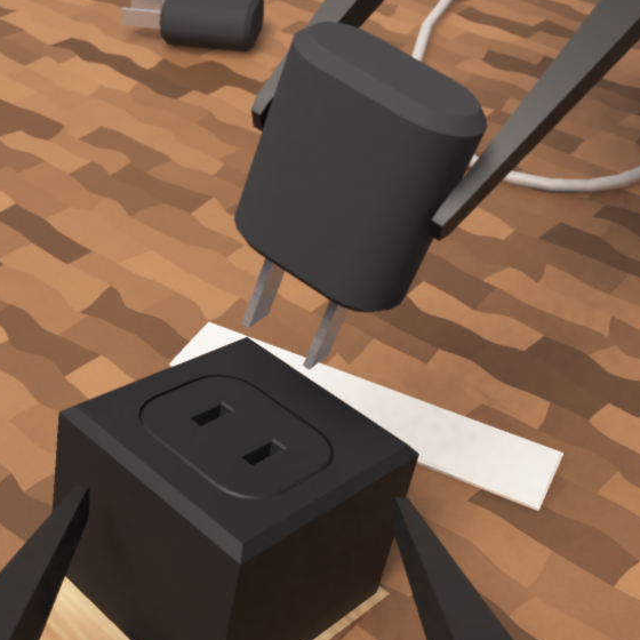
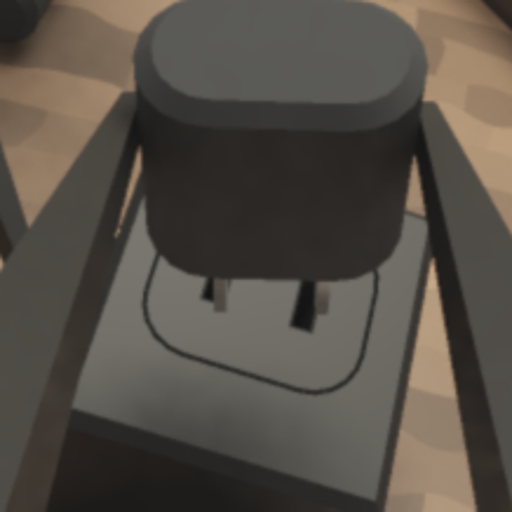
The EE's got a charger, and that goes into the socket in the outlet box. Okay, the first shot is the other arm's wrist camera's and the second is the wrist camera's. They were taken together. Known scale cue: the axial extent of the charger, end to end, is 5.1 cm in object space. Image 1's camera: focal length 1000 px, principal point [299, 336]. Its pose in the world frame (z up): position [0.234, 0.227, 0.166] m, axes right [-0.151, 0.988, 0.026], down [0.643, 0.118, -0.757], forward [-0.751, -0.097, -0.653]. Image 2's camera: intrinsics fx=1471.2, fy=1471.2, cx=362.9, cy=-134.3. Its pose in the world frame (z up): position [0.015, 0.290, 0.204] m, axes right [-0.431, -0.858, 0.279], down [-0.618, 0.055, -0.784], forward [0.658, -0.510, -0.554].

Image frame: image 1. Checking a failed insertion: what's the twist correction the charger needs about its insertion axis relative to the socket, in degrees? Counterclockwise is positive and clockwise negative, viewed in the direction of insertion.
-12°
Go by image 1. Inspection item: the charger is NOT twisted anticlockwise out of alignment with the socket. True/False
False
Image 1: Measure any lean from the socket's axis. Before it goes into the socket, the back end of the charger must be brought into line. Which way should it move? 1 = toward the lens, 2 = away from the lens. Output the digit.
2
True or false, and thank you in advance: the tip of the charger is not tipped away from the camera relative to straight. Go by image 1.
False
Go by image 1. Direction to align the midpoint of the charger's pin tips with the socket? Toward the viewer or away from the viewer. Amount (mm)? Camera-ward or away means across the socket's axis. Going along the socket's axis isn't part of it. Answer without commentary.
toward, 6.3 mm
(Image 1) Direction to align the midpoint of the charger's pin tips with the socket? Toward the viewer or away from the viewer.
toward
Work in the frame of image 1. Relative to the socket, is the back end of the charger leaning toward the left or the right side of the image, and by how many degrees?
Toward the right side, 8 degrees
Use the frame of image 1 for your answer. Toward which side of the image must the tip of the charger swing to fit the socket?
Right
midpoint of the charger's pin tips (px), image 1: [284, 340]
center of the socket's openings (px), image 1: [236, 431]
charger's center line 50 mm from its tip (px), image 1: [392, 73]
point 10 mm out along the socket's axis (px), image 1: [245, 384]
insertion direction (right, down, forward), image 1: [-0.18, 0.84, 0.51]
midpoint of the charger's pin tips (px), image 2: [272, 291]
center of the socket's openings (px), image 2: [263, 289]
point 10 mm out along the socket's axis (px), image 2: [278, 256]
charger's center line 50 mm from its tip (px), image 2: [281, 54]
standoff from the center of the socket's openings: 15.9 mm
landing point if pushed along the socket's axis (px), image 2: [248, 343]
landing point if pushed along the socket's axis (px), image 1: [269, 416]
